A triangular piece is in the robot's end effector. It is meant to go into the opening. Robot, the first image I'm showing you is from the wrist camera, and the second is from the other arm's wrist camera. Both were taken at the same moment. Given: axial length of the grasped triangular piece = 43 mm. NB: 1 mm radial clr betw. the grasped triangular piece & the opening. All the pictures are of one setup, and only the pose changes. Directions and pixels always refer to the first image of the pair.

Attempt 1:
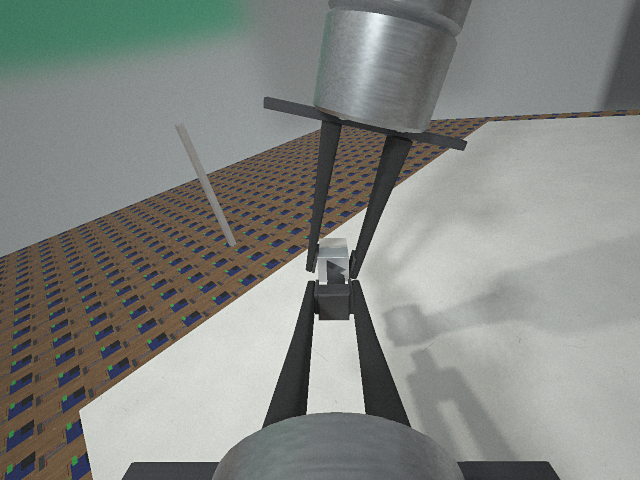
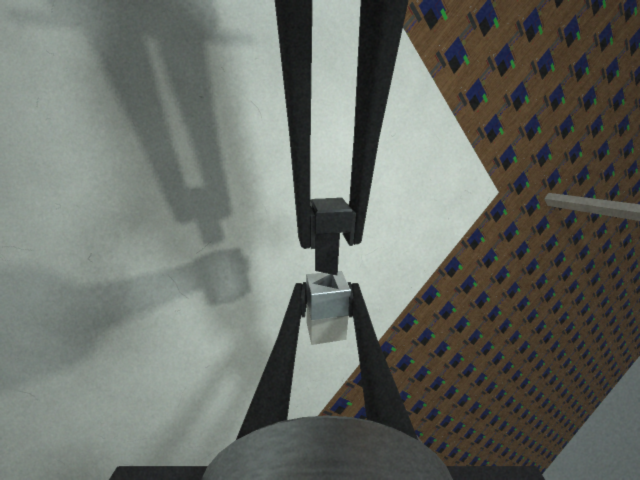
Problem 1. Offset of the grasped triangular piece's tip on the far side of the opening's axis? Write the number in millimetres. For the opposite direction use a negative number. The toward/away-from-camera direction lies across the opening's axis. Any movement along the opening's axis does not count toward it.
0.0
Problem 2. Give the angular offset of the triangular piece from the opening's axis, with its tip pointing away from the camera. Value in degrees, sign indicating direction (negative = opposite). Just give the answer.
0.0

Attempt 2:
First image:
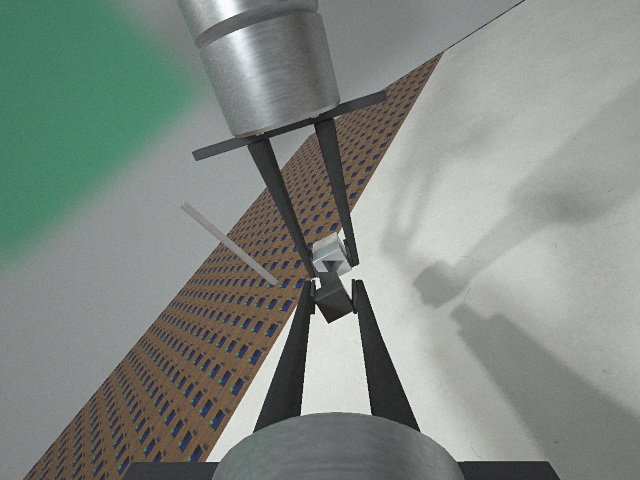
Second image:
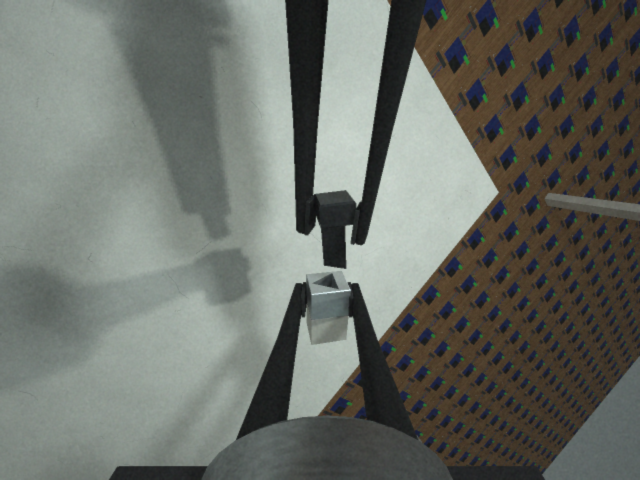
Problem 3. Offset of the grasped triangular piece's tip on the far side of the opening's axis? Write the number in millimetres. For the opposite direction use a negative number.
2.5
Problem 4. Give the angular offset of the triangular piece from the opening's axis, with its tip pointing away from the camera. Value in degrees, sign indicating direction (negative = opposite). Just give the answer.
1.9

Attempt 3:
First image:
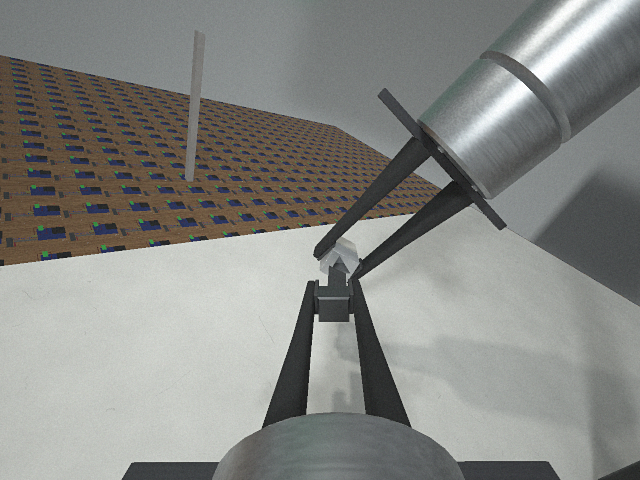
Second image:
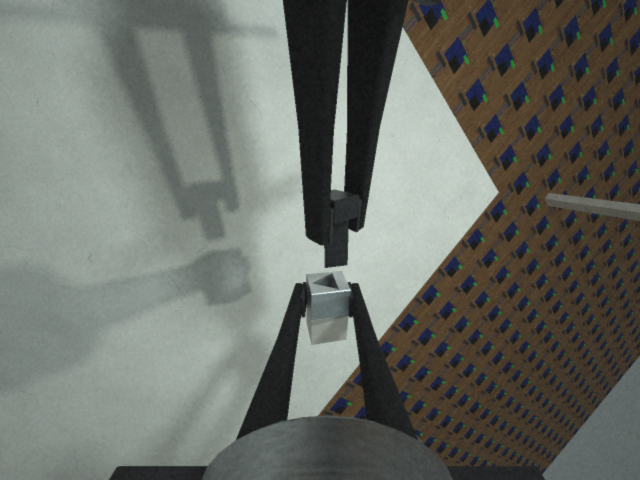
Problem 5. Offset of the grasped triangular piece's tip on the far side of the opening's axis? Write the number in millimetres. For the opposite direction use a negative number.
-1.5
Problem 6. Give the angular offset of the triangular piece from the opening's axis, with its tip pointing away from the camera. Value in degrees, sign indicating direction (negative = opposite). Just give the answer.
-4.8

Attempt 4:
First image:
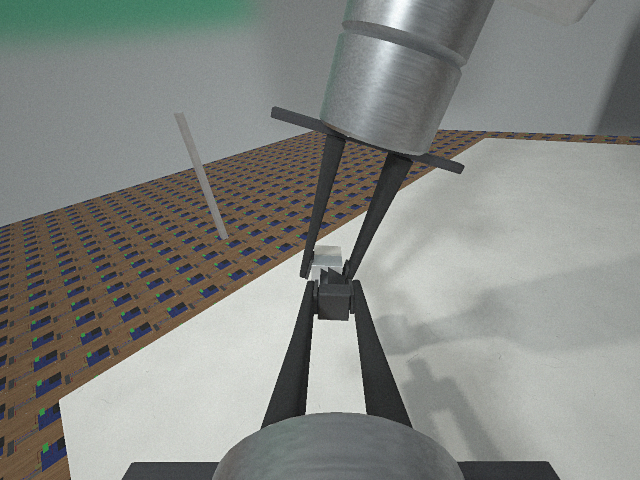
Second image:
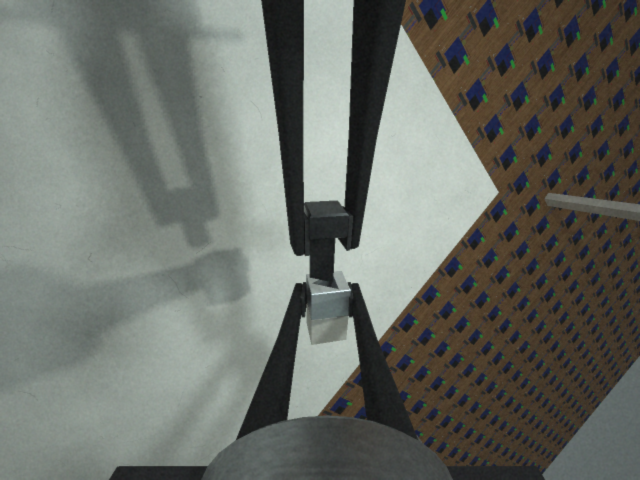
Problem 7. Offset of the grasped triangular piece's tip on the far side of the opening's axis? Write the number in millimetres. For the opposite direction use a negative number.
-7.9
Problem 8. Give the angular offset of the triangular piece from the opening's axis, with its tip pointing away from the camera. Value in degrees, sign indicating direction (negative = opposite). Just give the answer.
0.4
